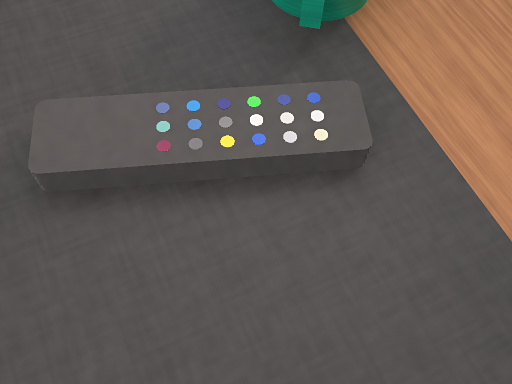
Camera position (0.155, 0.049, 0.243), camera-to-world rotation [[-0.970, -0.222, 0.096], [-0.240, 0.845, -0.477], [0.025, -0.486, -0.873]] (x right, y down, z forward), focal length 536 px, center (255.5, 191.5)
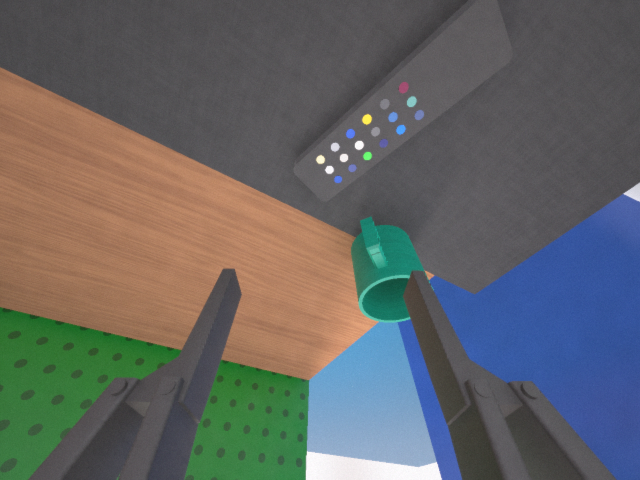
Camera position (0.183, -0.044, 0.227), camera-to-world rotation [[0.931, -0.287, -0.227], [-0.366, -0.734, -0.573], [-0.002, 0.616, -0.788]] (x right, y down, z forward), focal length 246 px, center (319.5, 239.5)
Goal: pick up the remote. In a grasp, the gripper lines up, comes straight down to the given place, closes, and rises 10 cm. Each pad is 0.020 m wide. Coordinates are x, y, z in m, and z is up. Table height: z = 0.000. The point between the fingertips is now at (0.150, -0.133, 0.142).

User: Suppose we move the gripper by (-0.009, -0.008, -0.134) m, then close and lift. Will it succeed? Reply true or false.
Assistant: false

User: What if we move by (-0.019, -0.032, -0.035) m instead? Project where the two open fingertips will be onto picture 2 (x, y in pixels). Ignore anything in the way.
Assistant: (253, 279) and (373, 281)

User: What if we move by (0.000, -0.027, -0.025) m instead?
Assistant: (271, 279) and (403, 281)

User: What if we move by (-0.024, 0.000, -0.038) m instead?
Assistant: (223, 247) and (354, 248)

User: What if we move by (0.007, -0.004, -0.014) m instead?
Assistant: (260, 265) and (414, 267)

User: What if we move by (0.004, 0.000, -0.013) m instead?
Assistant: (251, 262) and (407, 264)

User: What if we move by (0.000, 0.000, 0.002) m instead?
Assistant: (237, 285) and (408, 287)

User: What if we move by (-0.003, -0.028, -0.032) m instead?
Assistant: (270, 274) and (396, 276)

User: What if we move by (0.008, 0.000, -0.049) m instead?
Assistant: (267, 223) and (398, 225)
